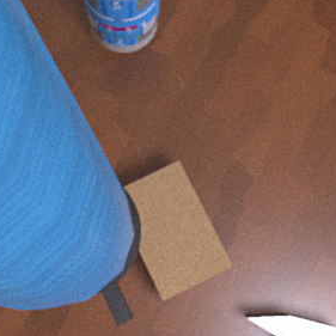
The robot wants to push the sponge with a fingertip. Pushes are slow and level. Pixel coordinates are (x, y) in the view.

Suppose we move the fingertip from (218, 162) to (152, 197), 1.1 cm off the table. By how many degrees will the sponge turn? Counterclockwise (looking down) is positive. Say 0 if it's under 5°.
28

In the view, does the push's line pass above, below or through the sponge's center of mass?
Above it
